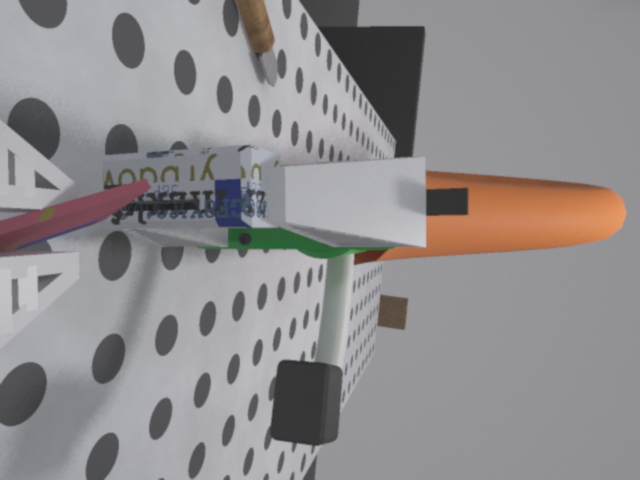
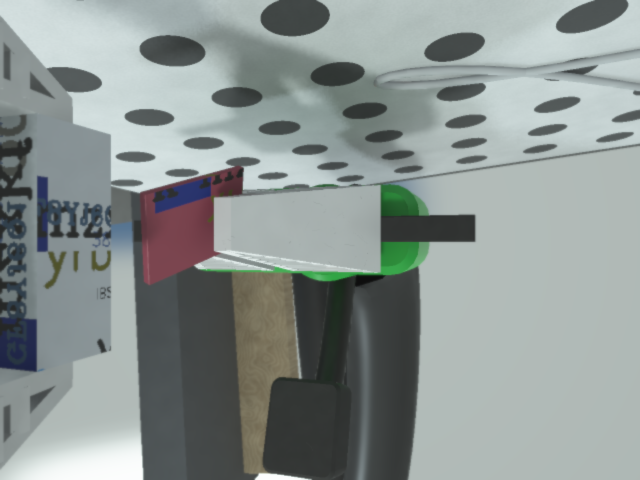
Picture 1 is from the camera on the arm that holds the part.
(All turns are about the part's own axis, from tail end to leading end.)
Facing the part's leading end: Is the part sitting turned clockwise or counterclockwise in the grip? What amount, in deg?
clockwise, 15.8°

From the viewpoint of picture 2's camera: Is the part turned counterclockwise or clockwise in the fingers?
clockwise
